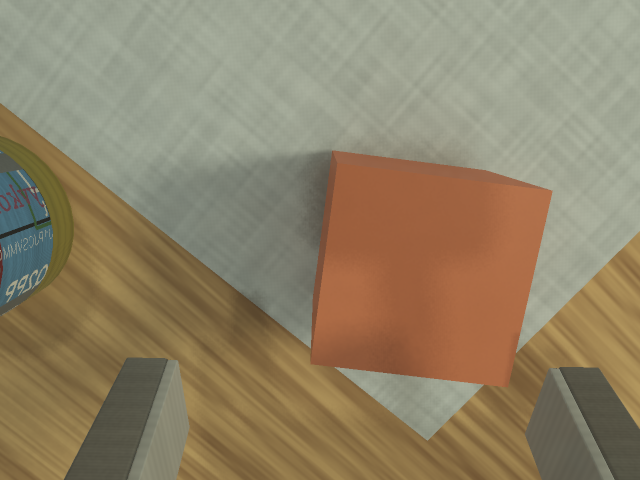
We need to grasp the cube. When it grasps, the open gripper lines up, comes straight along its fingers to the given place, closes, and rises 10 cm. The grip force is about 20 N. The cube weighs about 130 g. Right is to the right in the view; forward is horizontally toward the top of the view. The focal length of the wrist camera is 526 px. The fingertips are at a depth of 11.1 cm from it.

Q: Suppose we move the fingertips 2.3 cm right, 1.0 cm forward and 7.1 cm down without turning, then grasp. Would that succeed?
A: Yes

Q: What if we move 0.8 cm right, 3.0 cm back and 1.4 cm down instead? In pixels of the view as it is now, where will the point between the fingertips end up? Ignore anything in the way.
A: (386, 475)

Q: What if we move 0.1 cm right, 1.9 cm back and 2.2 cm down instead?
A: (354, 418)

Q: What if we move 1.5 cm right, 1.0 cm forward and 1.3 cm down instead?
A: (422, 331)
